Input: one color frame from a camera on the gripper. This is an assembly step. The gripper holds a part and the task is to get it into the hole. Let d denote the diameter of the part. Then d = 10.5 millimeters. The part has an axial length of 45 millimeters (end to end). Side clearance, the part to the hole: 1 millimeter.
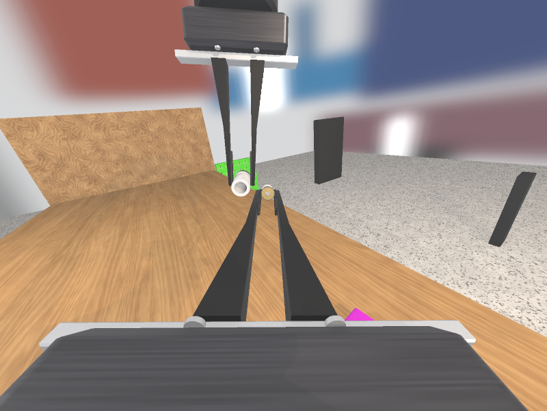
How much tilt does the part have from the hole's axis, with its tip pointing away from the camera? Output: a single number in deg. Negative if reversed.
16
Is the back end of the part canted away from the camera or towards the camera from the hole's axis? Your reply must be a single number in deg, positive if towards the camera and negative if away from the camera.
16
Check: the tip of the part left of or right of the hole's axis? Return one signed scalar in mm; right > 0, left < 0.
27.0
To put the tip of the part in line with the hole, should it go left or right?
Left
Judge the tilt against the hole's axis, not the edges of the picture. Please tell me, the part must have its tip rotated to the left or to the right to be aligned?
To the left.
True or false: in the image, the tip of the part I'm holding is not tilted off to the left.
True
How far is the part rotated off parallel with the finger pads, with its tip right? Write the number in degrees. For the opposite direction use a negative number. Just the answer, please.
-1
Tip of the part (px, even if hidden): (267, 189)
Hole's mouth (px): (240, 187)
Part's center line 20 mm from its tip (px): (267, 191)
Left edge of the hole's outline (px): (234, 187)
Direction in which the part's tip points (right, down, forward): [-0.04, -0.15, 0.99]
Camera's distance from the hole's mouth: 19.0 cm
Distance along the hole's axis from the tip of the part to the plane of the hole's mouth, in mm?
Hard to tell at this size: probably 0 to 17 mm. A closer look would settle it.
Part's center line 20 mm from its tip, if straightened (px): (268, 197)
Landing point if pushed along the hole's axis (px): (267, 188)
